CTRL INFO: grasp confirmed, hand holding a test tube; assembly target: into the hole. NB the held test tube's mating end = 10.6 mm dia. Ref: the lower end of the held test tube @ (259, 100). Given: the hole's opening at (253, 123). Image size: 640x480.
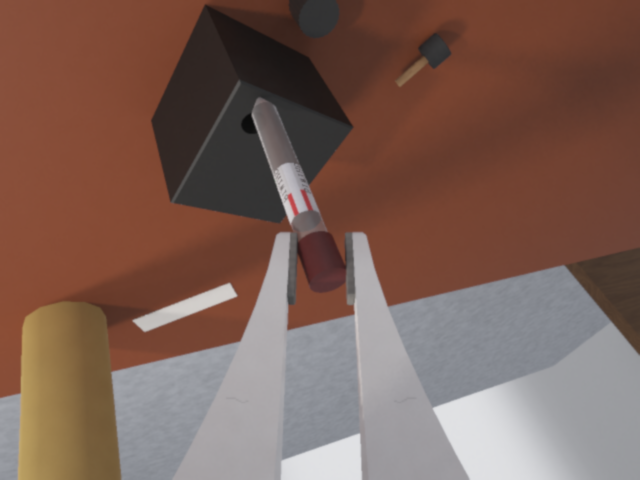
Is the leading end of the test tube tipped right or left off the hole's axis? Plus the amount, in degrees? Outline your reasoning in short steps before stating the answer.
Leading end at (259, 100)
50 mm back along its center line: (289, 176)
If it were straight, that would be at (296, 177)
The difference has a component of 6.5 px left
At about 2.69 px/mm, that's 6.5 / 2.69 = 2.4 mm
Its tail end leans asin(2.4 / 50) = 3° that way, so its leading end points right
Answer: Right, 3 degrees
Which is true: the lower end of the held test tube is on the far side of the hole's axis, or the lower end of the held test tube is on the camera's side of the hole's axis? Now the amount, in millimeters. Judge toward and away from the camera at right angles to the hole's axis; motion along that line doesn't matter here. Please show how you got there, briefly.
Leading end at (259, 100), hole at (253, 123)
Gap along the axis ≈ 1.8 mm
Pushed straight in, it lands at (258, 97)
Its miss has a component of 21.2 px towards the camera
Scale that way ≈ 1.84 px/mm
Offset = 21.2 / 1.84 = 11.5 mm
Answer: Camera's side, 11.5 mm
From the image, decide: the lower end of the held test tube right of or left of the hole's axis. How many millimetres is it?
Right, 6.6 mm
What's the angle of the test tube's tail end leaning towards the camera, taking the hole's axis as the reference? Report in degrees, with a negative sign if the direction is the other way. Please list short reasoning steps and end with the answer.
Leading end at (259, 100)
50 mm back along its center line: (289, 176)
If it were straight, that would be at (296, 177)
The difference has a component of 3.8 px towards the camera
At about 1.85 px/mm, that's 3.8 / 1.85 = 2.1 mm
Its tail end leans asin(2.1 / 50) = 2° that way, so its leading end points away from the camera
Answer: 2
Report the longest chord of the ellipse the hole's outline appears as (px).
26 px
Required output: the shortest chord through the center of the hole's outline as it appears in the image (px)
21 px
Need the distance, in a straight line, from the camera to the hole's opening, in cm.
21.8 cm
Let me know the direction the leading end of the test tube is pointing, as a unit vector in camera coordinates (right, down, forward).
[-0.30, -0.75, 0.59]
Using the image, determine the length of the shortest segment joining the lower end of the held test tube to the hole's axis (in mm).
13.3 mm
